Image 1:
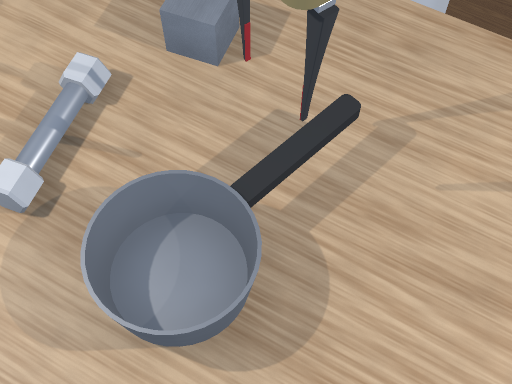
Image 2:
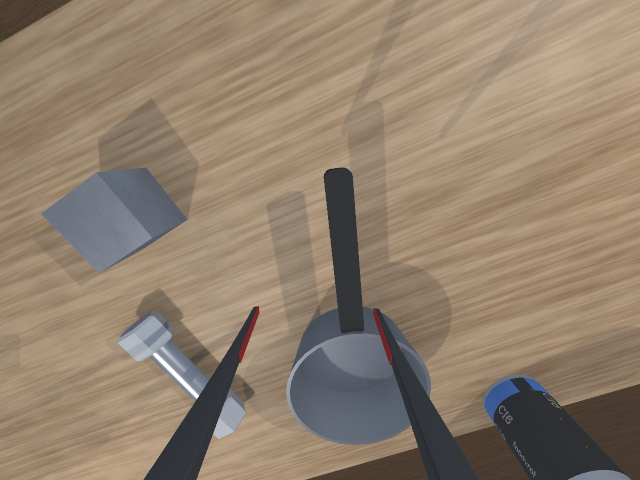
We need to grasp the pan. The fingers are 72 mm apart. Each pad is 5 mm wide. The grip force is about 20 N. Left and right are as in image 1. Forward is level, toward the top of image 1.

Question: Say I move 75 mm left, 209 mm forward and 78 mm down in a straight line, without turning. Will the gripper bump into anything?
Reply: Yes.
